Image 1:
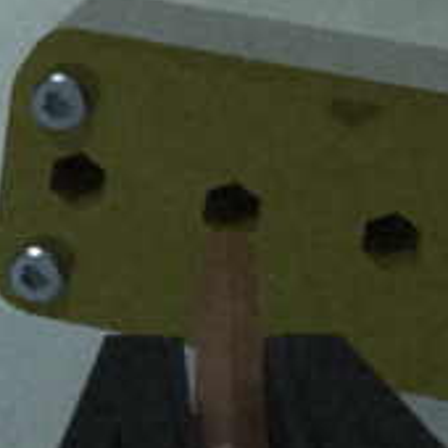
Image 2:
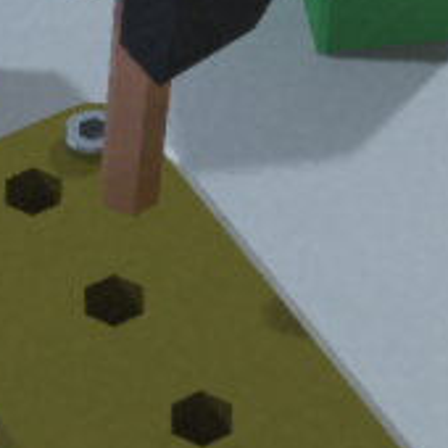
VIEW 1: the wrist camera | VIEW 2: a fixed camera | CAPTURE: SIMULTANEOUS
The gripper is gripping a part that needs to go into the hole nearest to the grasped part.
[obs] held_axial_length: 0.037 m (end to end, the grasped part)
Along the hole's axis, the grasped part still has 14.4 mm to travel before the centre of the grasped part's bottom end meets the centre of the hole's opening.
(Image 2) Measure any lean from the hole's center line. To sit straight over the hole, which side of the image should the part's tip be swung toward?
Right
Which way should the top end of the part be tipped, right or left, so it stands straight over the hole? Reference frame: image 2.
It should be tipped left.
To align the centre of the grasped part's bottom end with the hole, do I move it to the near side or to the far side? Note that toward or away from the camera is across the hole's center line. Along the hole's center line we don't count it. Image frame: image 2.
Near side
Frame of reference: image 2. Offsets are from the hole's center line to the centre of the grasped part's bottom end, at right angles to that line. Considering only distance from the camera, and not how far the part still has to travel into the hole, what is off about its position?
It is too far from the camera
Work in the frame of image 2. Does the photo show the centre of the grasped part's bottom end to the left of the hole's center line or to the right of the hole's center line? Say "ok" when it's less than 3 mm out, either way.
ok
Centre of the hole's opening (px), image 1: (232, 210)
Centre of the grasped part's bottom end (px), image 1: (227, 255)
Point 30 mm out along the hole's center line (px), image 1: (216, 363)
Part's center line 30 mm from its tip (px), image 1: (229, 429)
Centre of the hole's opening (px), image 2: (113, 300)
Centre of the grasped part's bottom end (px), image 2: (128, 196)
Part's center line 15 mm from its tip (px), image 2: (139, 86)
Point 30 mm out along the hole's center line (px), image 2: (108, 89)
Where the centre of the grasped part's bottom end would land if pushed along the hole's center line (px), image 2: (130, 292)
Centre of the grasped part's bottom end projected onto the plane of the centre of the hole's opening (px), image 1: (234, 193)
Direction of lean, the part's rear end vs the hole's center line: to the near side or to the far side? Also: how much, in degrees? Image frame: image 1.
Near side, 3 degrees
